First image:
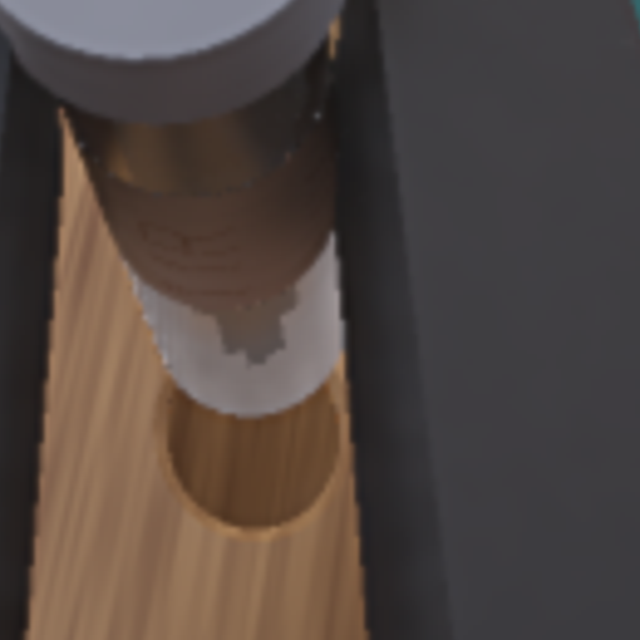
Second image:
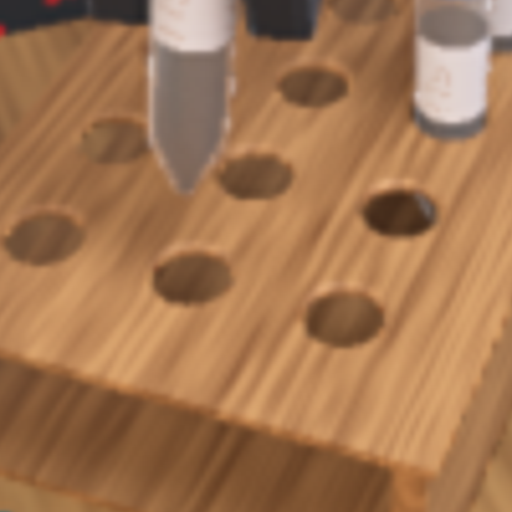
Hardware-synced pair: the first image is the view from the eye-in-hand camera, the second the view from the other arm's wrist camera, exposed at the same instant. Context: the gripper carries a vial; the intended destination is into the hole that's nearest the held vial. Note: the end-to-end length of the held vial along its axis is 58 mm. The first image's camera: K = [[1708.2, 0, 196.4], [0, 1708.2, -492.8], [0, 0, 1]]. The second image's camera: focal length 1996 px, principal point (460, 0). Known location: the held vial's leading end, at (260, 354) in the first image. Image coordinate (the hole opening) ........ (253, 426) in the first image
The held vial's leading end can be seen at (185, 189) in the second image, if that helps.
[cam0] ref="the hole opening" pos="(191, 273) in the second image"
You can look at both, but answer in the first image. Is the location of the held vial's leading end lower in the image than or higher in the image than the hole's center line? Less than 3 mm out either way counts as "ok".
ok
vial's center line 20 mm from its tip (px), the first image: (235, 243)
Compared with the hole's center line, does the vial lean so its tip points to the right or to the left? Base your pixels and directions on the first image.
right
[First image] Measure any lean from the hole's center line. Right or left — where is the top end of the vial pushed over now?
It is pushed over to the left.
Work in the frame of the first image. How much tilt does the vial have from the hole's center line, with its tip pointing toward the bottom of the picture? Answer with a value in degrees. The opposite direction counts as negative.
-0.6
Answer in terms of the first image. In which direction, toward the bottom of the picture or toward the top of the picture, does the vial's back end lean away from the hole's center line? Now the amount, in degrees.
0.6° down
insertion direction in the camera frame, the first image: [0.00, 0.66, 0.75]
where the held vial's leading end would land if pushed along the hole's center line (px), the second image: (191, 273)
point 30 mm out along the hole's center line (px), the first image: (267, 279)
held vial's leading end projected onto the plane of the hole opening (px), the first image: (253, 424)
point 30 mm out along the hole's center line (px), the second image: (179, 110)
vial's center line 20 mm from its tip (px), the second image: (191, 77)
